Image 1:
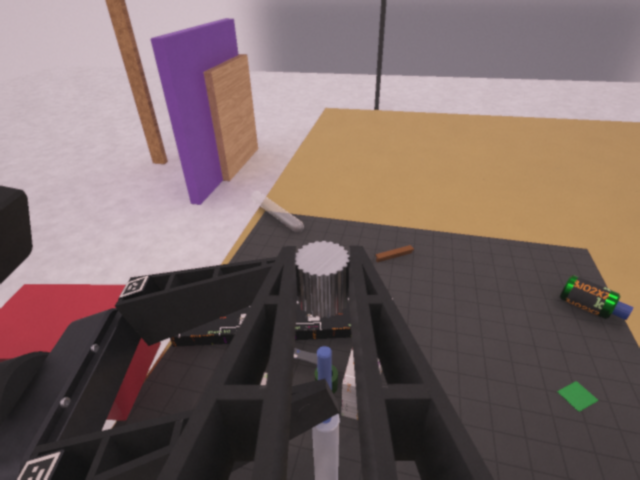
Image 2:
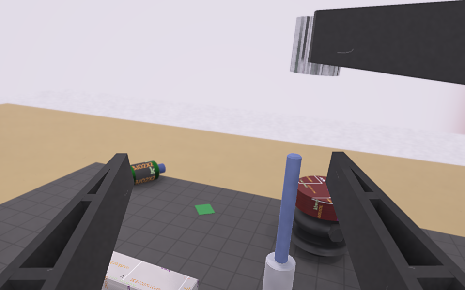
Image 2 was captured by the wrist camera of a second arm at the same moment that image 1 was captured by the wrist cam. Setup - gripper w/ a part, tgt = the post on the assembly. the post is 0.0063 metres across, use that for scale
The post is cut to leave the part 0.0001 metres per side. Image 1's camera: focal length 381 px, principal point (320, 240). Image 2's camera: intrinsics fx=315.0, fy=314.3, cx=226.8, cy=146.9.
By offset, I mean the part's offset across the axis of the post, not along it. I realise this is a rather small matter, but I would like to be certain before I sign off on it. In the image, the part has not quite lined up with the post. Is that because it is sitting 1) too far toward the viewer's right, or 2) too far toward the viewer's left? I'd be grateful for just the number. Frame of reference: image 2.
1

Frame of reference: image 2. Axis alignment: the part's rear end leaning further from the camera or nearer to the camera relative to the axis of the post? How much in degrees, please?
Nearer, 1°
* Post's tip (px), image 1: (324, 351)
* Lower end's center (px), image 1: (323, 299)
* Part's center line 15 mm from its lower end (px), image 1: (322, 268)
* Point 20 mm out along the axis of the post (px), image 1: (323, 319)
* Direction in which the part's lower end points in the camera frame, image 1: [0.03, 0.81, 0.59]
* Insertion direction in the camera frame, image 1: [0.02, 0.81, 0.58]
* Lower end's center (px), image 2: (314, 73)
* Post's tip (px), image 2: (294, 155)
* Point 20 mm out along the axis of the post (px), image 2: (300, 108)
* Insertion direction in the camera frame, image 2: [-0.06, 0.95, 0.30]
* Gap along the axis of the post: 34 mm
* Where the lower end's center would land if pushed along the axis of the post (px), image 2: (302, 155)
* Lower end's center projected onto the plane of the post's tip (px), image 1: (324, 357)
